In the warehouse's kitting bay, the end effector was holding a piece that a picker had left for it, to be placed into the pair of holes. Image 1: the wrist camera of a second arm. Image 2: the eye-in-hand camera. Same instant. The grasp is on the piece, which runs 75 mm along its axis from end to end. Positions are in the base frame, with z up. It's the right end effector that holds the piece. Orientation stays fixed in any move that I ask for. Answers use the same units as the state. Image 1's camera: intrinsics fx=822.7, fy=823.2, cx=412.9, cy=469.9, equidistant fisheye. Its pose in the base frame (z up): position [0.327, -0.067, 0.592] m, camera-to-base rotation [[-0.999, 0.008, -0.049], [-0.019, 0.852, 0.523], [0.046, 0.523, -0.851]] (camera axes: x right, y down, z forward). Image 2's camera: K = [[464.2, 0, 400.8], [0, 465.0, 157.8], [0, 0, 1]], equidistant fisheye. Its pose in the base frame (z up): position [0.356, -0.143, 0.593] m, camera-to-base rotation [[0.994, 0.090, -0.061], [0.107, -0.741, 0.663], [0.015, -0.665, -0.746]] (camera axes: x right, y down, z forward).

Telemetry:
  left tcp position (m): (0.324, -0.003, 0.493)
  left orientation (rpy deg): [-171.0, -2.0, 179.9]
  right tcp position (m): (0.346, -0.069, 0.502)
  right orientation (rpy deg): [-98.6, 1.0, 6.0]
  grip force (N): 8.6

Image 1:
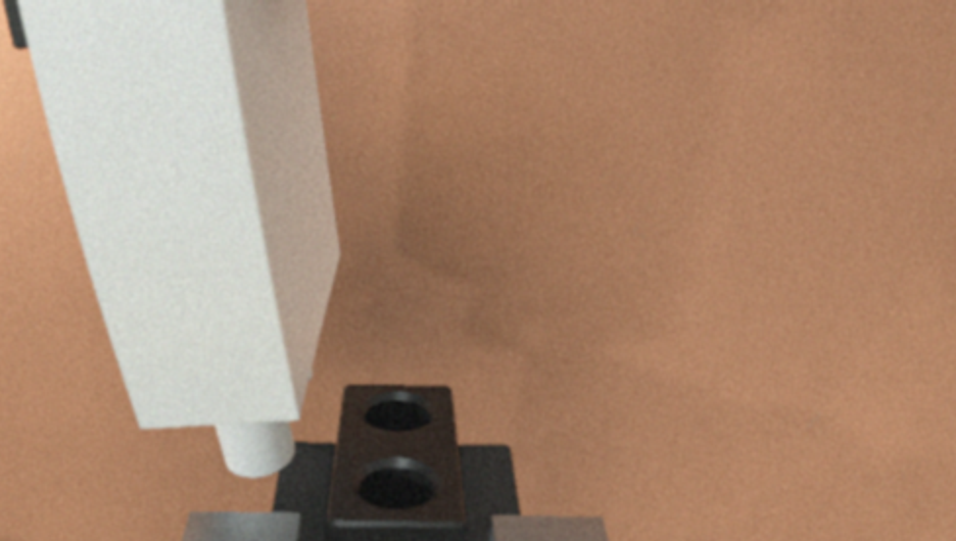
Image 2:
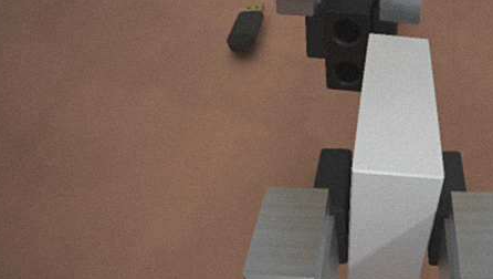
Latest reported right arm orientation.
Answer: [-98.6, 1.0, 6.0]
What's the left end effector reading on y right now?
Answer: -0.003
